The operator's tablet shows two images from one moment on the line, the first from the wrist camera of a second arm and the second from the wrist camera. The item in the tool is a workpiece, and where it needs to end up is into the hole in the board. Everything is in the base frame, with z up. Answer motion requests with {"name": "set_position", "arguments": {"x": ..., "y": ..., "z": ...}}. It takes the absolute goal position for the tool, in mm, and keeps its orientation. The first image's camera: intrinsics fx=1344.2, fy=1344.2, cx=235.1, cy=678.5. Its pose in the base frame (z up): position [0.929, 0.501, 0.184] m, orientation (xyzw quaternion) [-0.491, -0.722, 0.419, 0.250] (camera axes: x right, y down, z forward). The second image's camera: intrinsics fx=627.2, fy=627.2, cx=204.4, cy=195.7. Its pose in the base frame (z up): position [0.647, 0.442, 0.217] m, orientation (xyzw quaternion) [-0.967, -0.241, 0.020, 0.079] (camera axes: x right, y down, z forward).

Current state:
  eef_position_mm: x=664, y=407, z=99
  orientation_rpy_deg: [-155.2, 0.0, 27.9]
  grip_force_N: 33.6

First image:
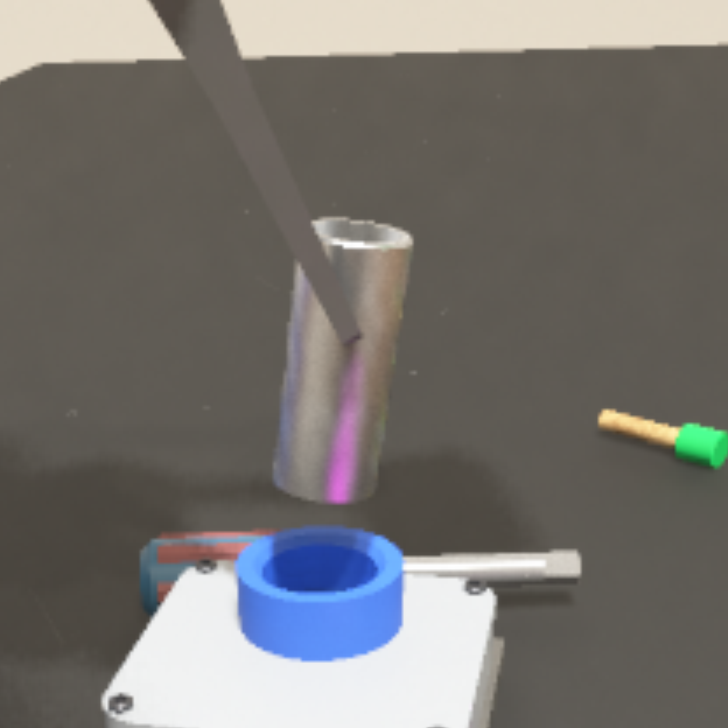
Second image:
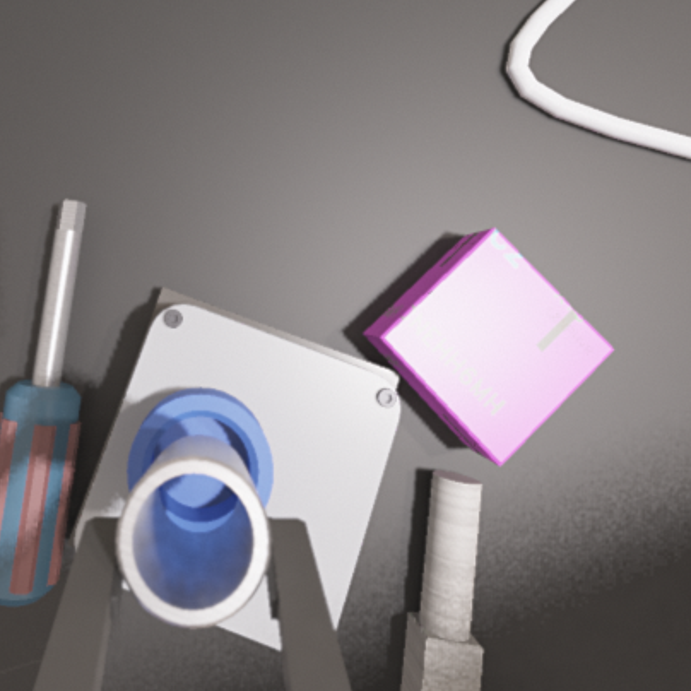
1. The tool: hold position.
{"name": "set_position", "arguments": {"x": 664, "y": 407, "z": 99}}
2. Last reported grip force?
33.6 N
